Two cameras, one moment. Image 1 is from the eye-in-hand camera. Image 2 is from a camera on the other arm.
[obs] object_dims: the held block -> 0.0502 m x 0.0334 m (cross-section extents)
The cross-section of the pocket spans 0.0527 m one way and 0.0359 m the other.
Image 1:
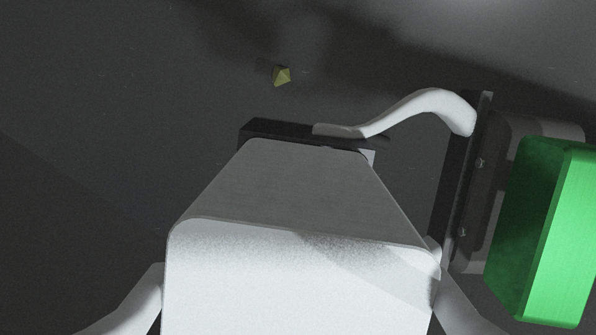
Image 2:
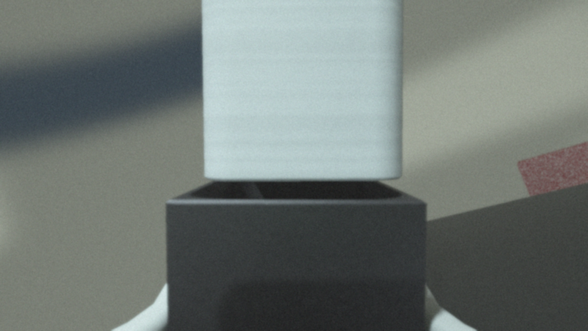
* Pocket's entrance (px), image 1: [300, 186]
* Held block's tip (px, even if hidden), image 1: [301, 184]
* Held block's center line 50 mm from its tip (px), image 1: [298, 236]
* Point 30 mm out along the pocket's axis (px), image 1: [300, 211]
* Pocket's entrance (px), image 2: [296, 181]
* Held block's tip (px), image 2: [301, 171]
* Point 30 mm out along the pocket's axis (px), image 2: [296, 44]
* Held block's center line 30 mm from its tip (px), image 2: [300, 34]
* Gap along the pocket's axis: 2.4 mm
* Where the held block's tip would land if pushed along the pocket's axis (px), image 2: [301, 181]
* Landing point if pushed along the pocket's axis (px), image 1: [301, 183]
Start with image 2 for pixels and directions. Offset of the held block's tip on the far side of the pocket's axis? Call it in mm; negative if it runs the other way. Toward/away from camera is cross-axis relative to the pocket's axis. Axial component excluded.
0.1
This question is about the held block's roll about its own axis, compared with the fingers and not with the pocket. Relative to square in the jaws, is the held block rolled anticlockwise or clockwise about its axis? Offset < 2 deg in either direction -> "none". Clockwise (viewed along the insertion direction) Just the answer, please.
Clockwise
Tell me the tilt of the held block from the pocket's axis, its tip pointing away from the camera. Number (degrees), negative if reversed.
-0.5
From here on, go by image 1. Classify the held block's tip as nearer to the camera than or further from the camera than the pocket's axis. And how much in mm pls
Nearer, 1.2 mm
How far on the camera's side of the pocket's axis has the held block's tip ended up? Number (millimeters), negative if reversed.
1.2
